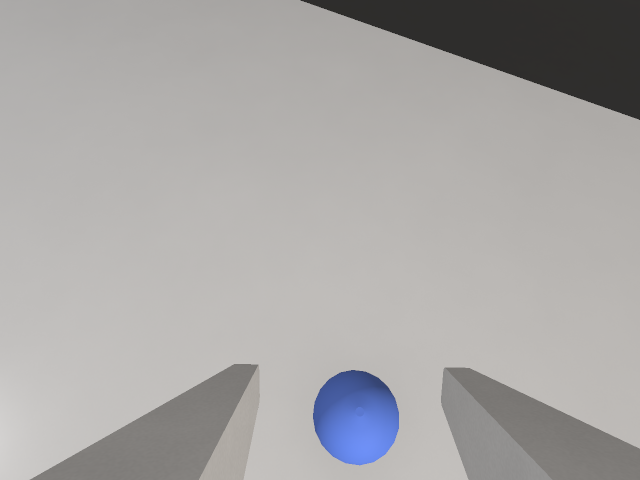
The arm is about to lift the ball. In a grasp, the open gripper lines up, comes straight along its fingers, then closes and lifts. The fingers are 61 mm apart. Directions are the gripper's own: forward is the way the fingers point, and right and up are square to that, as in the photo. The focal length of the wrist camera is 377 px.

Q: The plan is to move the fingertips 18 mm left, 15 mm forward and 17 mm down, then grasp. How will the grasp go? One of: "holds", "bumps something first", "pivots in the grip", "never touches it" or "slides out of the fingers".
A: bumps something first

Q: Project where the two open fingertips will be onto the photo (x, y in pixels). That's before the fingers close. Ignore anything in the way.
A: (219, 398) and (378, 401)

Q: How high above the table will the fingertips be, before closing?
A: 29 mm

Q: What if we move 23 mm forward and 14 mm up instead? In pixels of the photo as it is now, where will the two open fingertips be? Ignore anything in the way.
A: (268, 314) and (426, 317)

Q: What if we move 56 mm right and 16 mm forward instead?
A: (416, 360) and (580, 363)

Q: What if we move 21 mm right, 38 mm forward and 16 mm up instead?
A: (322, 298) and (466, 300)

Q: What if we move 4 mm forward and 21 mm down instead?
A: (262, 429) and (434, 432)

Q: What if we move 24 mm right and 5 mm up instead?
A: (332, 368) and (517, 372)

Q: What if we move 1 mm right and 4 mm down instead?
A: (262, 391) and (444, 394)
